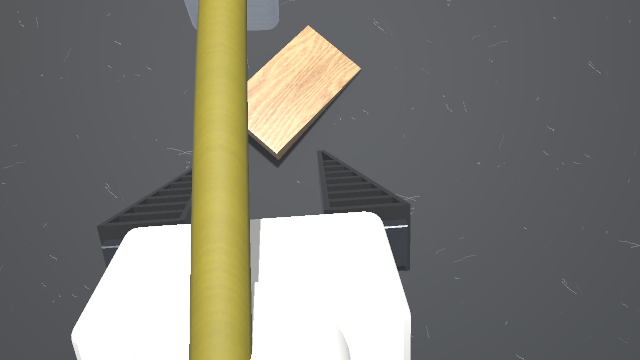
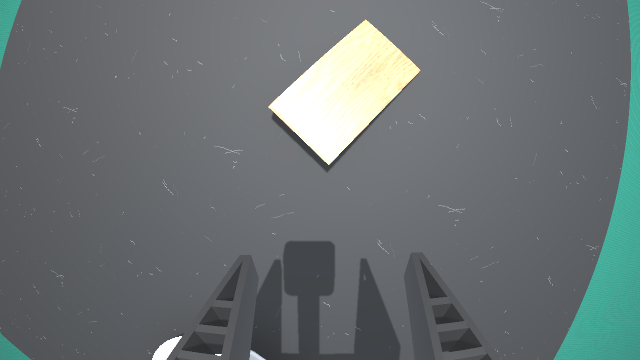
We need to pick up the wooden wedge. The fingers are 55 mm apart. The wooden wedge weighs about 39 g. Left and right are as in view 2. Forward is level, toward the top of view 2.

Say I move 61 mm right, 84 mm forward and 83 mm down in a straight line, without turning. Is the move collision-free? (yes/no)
yes
